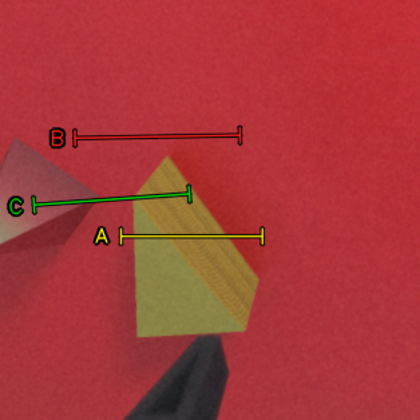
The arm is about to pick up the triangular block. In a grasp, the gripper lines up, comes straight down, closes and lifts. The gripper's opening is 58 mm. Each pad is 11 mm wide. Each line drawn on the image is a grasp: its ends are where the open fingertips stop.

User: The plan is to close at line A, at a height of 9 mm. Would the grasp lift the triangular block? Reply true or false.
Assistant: true
